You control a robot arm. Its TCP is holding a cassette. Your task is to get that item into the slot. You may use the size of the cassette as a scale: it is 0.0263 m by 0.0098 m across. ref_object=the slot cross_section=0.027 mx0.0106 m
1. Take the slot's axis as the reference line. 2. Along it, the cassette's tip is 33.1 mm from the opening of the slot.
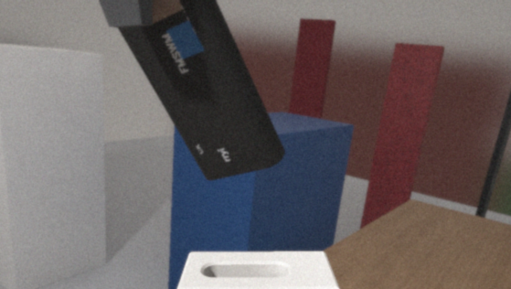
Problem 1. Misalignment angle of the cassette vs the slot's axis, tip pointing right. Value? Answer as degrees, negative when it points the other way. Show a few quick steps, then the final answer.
Tip at (244, 165)
30 mm back along its center line: (194, 70)
If it were straight, that would be at (243, 56)
The difference has a component of 47.8 px left
At about 3.79 px/mm, that's 47.8 / 3.79 = 12.6 mm
Its rear end leans asin(12.6 / 30) = 25° that way, so its tip points right
Answer: 25
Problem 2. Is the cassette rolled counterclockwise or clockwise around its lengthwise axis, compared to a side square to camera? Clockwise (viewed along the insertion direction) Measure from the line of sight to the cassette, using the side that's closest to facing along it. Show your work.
Across its tip, its midline runs from (208, 173) to (284, 156)
Square to the camera, that would run from (204, 186) to (284, 144)
So it's rolled about 34° clockwise
Answer: clockwise
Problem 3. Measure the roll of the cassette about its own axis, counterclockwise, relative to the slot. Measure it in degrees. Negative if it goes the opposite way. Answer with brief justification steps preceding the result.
Across its tip, its midline runs from (208, 173) to (284, 156)
Matched to the slot, that would run from (204, 183) to (285, 147)
So it's rolled about 24° clockwise
Answer: -24
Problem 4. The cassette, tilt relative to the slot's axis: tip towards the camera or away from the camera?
away
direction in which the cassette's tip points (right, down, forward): [0.41, 0.76, 0.50]
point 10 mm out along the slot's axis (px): (245, 239)
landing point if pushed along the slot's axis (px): (245, 269)
